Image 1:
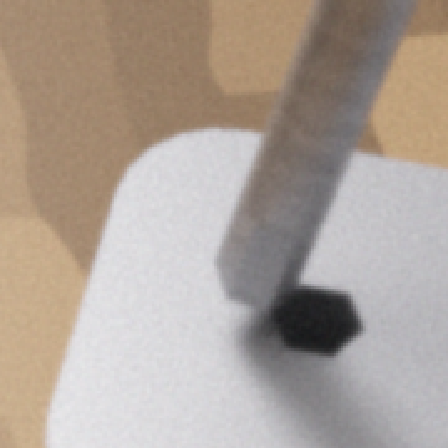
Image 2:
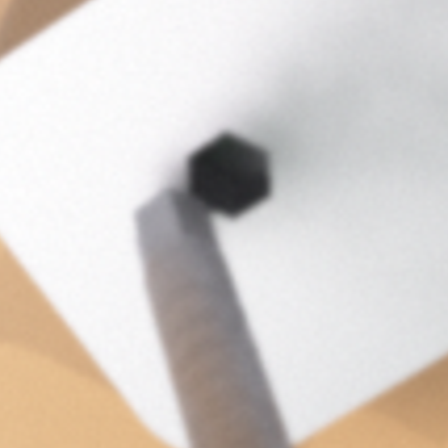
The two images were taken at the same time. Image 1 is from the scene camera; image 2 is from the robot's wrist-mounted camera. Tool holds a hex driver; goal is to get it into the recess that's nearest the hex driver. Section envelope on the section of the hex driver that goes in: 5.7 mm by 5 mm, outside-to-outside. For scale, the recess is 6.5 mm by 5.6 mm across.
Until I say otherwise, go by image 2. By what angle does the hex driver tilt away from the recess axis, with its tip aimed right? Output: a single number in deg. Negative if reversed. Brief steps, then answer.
Tip at (169, 225)
30 mm back along its center line: (225, 401)
If it were straight, that would be at (125, 423)
The difference has a component of 93.9 px right
At about 16.99 px/mm, that's 93.9 / 16.99 = 5.5 mm
Its back end leans asin(5.5 / 30) = 11° that way, so its tip points left
Final answer: -11
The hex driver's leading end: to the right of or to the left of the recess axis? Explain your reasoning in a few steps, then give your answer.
Tip at (169, 225), recess at (229, 176)
Gap along the axis ≈ 3.0 mm
Pushed straight in, it lands at (173, 208)
Its miss has a component of 47.9 px left
Scale that way ≈ 14.86 px/mm
Offset = 47.9 / 14.86 = 3.2 mm
Final answer: Left
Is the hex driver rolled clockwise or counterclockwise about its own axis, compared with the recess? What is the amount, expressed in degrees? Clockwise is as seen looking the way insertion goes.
1 deg clockwise
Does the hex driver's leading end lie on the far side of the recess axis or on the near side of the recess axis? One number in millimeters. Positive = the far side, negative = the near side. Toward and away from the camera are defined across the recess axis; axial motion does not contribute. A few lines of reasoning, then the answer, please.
Image 2: tip at (169, 225), recess at (229, 176)
Image 1: tip at (254, 278), recess at (317, 320)
Let g be the gap along the axis, d the offset away from image 2's camera, and s the offset to the right in image 2
s ≈ -3.2 mm
In image 2 it looks 3.9 mm out along the axis: 0.37 g + 0.93 d + 0.02 s = 3.9
In image 1 it looks 2.4 mm out along the axis: 0.6 g - 0.47 d - 0.65 s = 2.4
Solving: g = 3.0 mm, d = 3.1 mm
Final answer: 3.1
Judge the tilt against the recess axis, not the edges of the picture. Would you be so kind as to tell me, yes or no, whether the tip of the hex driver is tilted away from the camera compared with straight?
Yes
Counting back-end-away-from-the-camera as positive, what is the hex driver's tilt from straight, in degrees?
-5 degrees
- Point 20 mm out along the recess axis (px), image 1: (334, 126)
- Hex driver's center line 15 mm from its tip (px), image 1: (302, 157)
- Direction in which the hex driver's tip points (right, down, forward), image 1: [-0.16, 0.43, 0.89]
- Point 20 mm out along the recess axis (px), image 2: (206, 297)
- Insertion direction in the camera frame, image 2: [0.05, -0.57, 0.82]
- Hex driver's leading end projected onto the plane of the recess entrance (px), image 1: (252, 305)
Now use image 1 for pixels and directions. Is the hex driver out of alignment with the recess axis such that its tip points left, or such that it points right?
Left
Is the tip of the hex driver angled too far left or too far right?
Too far left
